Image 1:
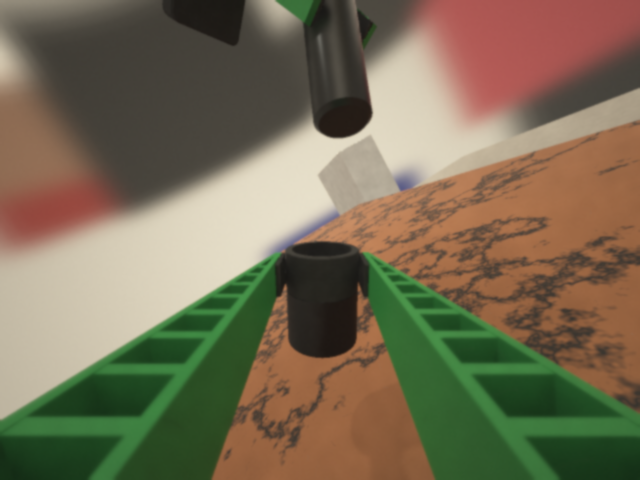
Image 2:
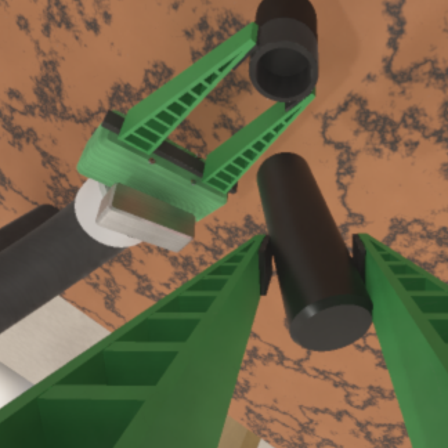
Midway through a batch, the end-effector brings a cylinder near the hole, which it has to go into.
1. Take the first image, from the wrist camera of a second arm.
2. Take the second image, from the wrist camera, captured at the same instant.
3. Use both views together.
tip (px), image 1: [343, 123]
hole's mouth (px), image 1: [321, 248]
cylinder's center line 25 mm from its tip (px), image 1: [337, 75]
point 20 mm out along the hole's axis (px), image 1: [321, 209]
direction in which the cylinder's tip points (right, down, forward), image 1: [0.10, 0.98, -0.19]
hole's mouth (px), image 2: [283, 74]
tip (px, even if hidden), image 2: [282, 174]
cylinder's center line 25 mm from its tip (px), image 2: [293, 204]
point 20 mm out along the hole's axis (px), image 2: [282, 99]
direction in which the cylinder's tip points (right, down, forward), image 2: [-0.20, -0.61, 0.77]
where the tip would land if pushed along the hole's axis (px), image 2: [286, 93]
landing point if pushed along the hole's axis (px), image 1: [341, 252]

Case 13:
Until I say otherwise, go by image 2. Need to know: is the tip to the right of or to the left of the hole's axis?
right

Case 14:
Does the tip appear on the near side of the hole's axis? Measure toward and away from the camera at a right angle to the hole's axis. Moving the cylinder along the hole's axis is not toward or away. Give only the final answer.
no

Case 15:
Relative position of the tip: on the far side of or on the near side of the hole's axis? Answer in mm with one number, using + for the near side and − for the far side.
-12.4

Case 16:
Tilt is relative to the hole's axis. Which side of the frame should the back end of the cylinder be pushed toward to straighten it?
Left

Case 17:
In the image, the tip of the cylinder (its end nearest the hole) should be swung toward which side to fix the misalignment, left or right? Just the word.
right

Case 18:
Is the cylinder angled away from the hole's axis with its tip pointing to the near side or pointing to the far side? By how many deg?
21.1 degrees to the far side

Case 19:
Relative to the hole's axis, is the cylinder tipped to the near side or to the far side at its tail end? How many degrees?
21.1 degrees to the near side

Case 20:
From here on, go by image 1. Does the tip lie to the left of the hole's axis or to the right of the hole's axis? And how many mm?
10.0 mm right

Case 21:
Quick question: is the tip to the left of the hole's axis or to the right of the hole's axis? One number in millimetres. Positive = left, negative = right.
-10.0
